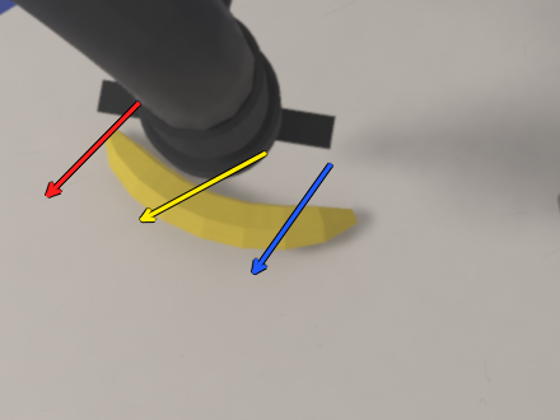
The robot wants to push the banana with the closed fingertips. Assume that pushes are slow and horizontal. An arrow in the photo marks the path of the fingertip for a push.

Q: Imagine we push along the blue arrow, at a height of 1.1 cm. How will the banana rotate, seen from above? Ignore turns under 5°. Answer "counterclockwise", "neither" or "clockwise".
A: clockwise
